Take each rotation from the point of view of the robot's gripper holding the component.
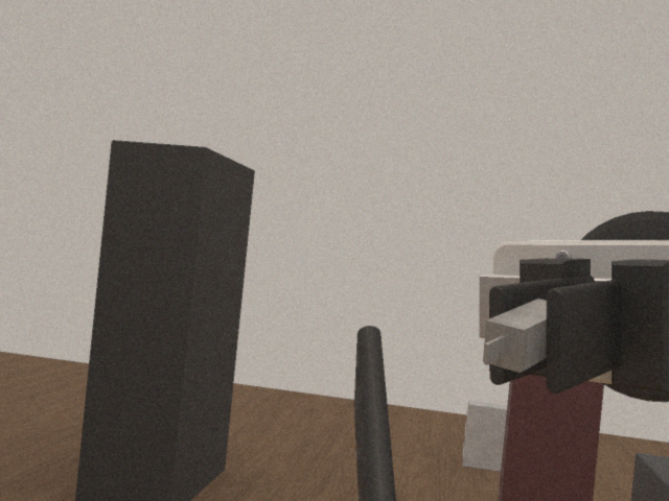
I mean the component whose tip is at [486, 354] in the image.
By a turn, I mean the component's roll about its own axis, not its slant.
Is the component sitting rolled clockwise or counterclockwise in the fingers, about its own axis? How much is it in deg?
counterclockwise, 9 degrees
